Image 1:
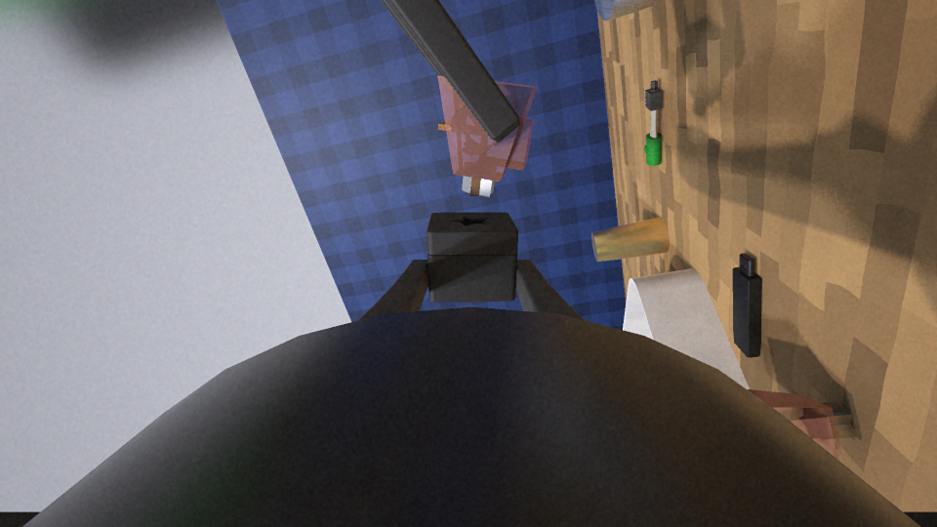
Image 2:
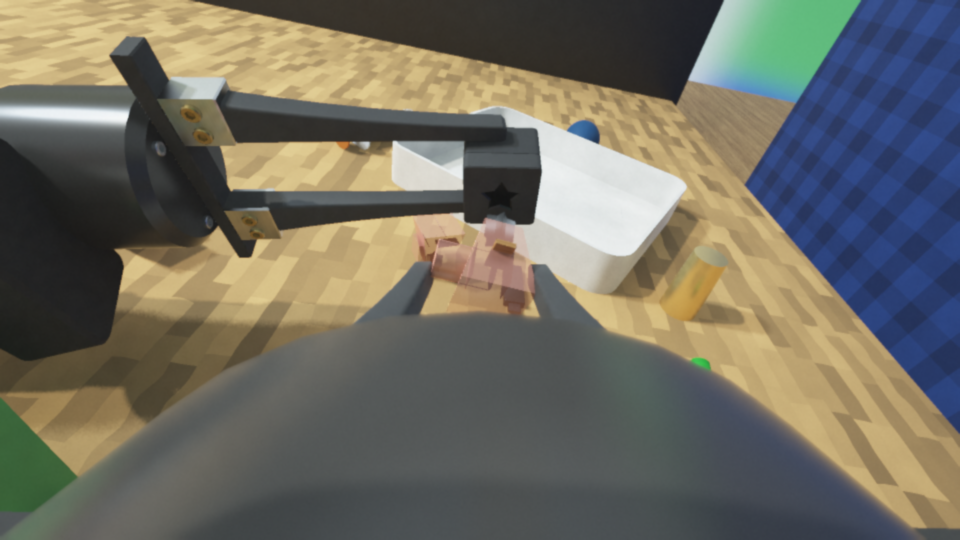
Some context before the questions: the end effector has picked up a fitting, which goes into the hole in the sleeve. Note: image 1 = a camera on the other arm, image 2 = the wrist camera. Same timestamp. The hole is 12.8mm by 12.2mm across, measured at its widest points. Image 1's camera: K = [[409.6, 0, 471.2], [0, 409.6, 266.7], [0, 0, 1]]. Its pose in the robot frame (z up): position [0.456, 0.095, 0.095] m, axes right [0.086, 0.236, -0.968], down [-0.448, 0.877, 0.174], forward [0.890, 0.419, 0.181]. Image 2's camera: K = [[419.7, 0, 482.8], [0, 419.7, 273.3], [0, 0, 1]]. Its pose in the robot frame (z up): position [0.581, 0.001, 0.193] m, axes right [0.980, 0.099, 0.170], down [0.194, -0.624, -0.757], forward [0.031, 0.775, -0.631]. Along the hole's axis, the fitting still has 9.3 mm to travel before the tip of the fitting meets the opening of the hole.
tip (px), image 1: (478, 193)
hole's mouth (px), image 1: (471, 220)
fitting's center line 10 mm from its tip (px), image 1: (481, 162)
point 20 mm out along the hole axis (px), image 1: (471, 160)
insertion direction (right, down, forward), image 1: [0.00, 0.94, 0.34]
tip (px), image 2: (500, 220)
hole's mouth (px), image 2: (500, 198)
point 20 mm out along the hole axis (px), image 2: (501, 238)
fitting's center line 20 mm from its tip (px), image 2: (493, 266)
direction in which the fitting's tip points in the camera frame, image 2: [0.13, -0.85, 0.51]
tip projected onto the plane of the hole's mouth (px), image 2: (499, 202)
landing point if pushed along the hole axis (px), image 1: (477, 220)
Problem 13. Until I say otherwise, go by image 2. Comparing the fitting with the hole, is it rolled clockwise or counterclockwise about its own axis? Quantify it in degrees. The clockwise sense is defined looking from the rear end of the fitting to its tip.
14° clockwise
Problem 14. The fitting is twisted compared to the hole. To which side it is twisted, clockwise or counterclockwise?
Clockwise
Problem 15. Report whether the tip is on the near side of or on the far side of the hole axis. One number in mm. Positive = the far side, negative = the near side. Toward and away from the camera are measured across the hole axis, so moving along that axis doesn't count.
2
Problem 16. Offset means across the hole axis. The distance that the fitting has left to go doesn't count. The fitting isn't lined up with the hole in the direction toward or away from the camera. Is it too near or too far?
Too far
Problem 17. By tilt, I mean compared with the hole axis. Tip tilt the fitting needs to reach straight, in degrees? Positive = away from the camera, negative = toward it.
+6°
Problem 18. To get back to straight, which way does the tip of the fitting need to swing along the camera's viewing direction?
Away from the camera
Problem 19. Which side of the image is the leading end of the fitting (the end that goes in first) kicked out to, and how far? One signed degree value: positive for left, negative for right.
-7°
